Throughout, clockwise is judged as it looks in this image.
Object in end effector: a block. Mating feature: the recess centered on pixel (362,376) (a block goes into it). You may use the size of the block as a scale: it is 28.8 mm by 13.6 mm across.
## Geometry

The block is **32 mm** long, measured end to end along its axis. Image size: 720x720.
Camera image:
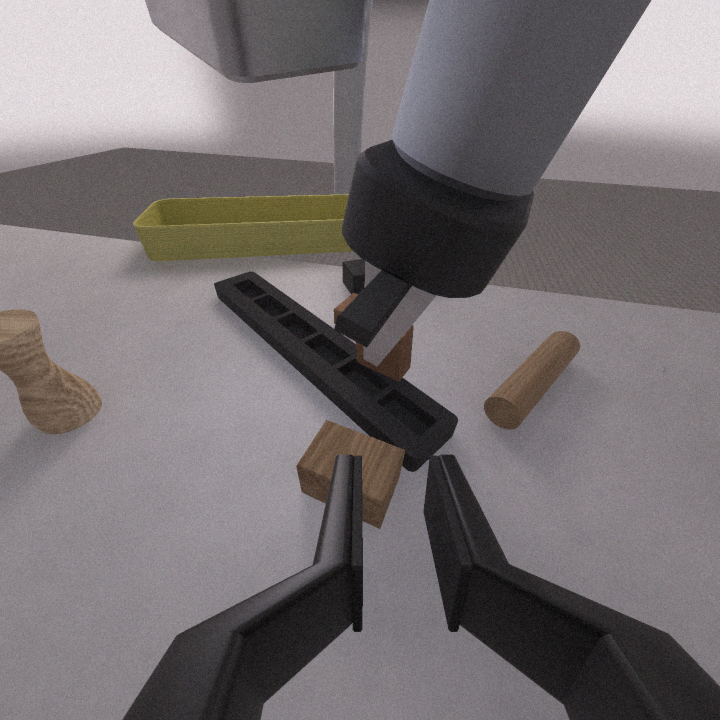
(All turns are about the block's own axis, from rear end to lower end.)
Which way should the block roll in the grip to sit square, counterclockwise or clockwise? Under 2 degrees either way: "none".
Counterclockwise

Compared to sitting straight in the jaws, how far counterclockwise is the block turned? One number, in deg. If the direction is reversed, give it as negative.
-10

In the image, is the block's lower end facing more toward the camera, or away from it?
Away
